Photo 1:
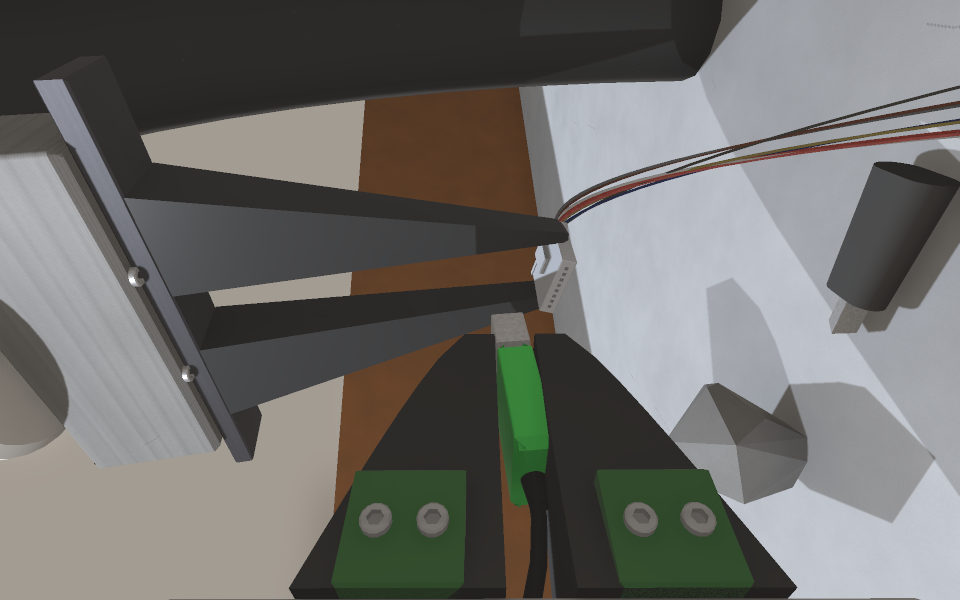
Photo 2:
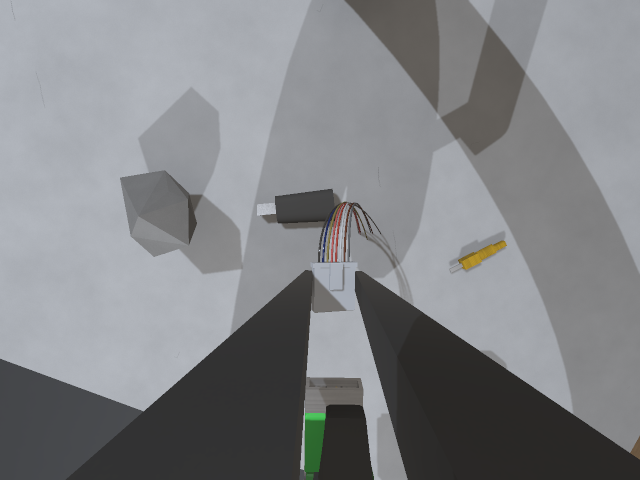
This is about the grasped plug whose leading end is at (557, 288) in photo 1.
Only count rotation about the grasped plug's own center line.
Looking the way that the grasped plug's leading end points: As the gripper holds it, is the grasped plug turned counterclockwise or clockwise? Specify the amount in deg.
counterclockwise, 15.7°

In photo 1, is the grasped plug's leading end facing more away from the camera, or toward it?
toward
